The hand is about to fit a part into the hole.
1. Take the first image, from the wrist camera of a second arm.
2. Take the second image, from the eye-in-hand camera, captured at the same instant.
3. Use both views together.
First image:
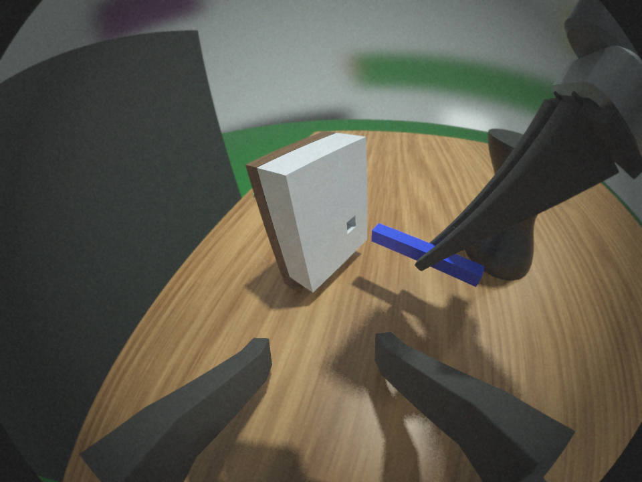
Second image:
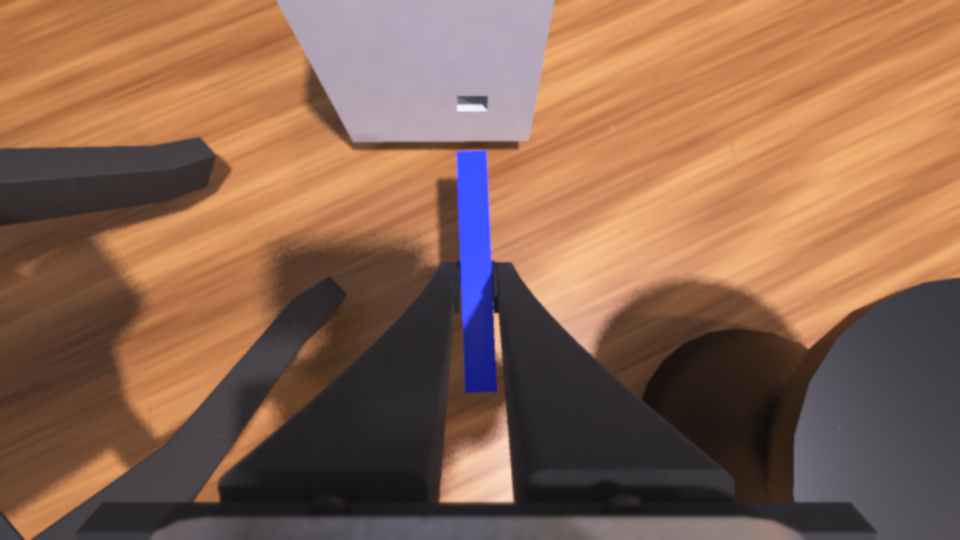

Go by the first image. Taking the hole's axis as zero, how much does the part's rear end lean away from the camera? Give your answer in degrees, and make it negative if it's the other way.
2
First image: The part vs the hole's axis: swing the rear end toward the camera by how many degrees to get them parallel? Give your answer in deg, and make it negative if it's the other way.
2
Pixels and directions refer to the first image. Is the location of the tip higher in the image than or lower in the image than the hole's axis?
Higher
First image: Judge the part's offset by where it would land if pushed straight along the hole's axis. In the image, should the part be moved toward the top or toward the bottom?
Bottom
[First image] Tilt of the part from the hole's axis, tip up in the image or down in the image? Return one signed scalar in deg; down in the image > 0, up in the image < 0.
1
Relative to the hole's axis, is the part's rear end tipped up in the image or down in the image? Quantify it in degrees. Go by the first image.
Up, 1 degree
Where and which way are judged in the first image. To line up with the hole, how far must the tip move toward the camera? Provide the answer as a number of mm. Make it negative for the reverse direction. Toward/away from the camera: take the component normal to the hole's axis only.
-1.5
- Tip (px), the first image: (375, 232)
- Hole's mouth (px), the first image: (351, 224)
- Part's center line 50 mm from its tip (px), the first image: (443, 260)
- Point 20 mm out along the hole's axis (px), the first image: (374, 234)
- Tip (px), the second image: (471, 156)
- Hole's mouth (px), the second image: (472, 103)
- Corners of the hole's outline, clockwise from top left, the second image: (455, 96), (487, 95), (487, 111), (457, 111)
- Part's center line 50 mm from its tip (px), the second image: (477, 308)
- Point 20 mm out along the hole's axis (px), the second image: (472, 159)
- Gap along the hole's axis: 20.0 mm
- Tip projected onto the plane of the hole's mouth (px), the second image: (471, 100)
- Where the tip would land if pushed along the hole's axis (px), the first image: (351, 222)
